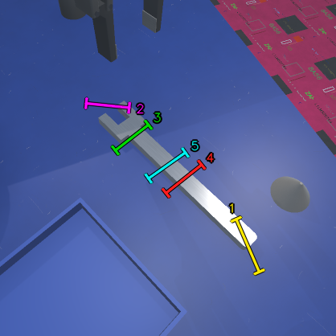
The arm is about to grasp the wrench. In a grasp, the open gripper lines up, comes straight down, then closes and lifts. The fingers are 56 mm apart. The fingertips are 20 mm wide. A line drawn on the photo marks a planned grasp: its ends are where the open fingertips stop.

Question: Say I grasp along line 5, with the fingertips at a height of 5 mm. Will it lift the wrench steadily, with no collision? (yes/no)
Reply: yes
